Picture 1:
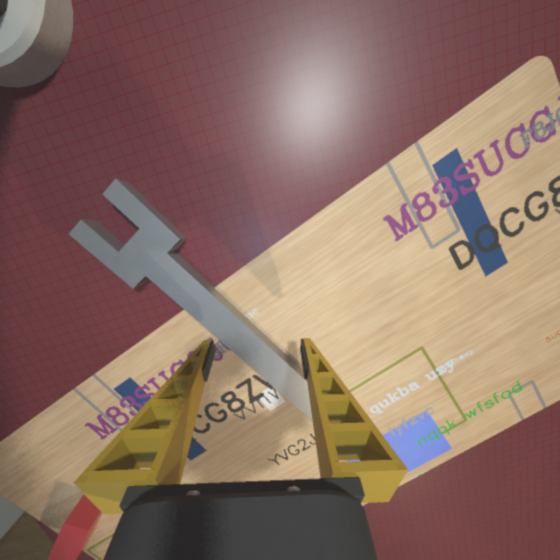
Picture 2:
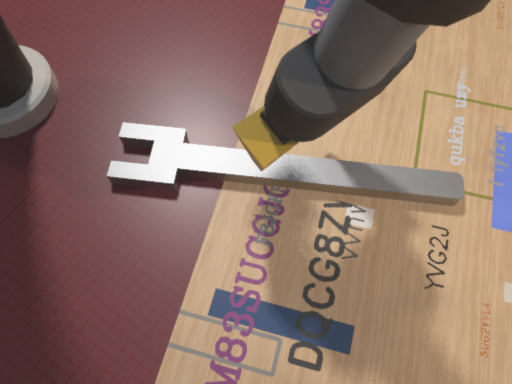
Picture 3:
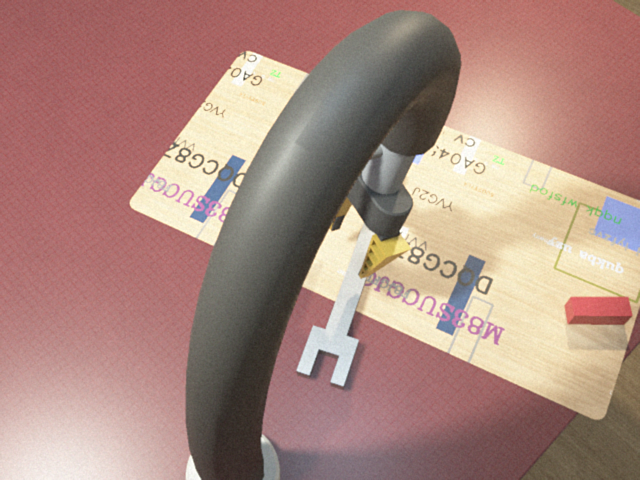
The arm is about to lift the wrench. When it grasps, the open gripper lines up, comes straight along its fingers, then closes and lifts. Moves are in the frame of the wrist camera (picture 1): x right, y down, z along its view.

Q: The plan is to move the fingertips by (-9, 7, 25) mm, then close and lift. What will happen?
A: It slips out of the fingers as they lift.
